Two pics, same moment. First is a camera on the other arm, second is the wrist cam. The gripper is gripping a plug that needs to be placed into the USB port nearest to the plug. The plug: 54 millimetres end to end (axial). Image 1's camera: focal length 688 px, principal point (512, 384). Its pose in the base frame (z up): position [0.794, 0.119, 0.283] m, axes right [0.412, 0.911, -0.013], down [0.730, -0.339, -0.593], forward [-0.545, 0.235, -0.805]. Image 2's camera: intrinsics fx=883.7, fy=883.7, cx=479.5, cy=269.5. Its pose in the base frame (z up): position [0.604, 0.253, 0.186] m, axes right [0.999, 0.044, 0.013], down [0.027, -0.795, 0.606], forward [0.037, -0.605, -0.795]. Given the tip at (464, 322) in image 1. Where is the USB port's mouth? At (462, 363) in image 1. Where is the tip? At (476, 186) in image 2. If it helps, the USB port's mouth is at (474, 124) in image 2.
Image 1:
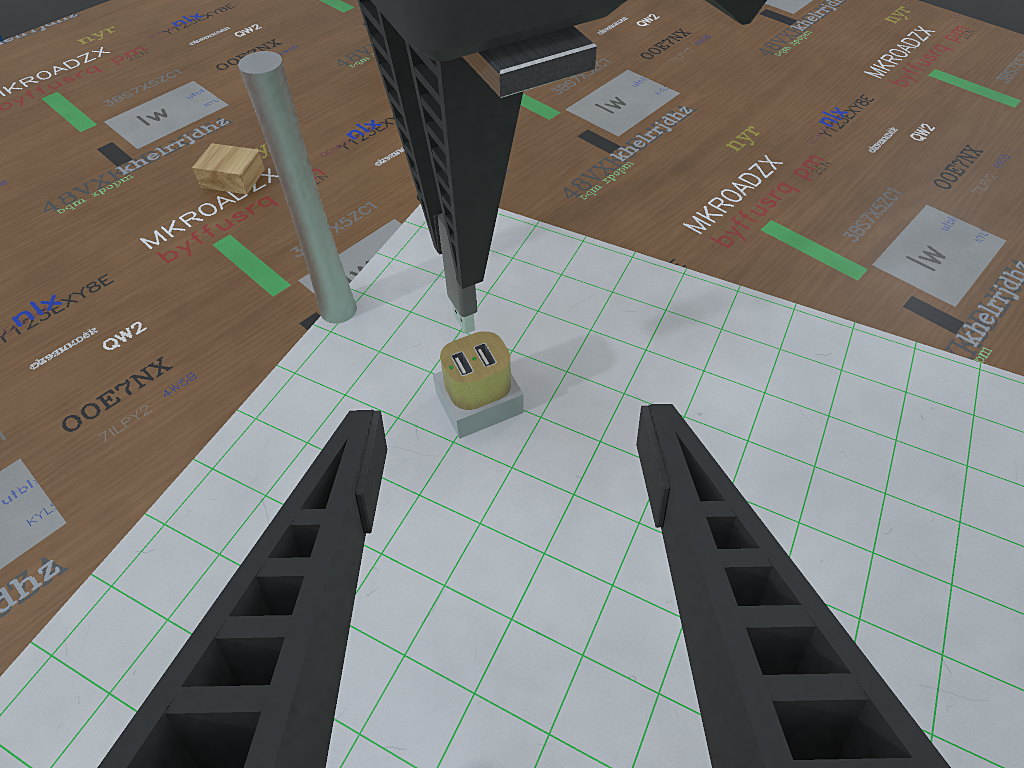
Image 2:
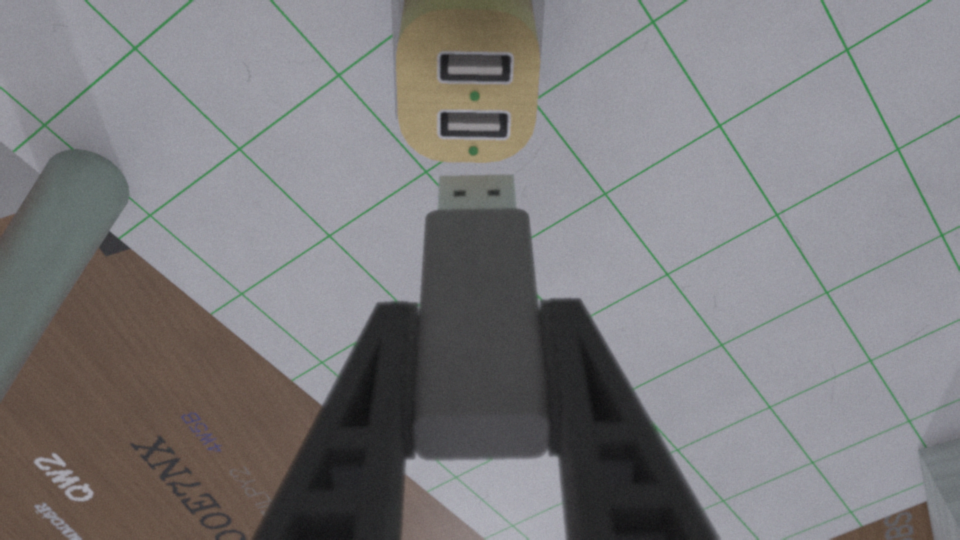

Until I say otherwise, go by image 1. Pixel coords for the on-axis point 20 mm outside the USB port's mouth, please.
(458, 334)
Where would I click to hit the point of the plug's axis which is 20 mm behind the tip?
(461, 289)
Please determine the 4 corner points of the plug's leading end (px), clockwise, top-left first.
(453, 315), (463, 311), (475, 330), (465, 334)
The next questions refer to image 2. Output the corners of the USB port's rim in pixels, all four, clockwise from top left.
(439, 111), (508, 112), (507, 137), (439, 136)
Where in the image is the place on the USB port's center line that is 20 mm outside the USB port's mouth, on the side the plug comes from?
(474, 181)
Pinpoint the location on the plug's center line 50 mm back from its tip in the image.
(481, 413)
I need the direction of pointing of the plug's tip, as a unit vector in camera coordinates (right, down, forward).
[-0.01, -0.61, 0.80]
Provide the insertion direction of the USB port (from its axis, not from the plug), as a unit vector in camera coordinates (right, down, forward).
[-0.01, -0.61, 0.80]
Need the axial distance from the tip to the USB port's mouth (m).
0.0264 m
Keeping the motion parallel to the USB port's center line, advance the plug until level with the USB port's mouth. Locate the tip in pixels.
(475, 110)
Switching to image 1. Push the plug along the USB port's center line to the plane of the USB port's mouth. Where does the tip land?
(468, 361)
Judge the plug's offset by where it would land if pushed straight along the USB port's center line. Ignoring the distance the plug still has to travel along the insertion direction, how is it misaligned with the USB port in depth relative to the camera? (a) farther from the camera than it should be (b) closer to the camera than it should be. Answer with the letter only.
a
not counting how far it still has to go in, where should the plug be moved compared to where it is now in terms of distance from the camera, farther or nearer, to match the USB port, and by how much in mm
nearer, 0.8 mm
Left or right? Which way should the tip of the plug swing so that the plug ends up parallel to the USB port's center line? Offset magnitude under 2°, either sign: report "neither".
neither
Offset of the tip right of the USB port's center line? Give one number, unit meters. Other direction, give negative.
0.0029
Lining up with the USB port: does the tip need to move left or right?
left
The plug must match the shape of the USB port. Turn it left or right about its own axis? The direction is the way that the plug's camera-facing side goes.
left
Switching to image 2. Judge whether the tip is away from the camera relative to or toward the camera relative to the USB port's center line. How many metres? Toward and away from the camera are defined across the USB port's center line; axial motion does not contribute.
toward, 0.0030 m
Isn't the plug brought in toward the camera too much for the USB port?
Yes
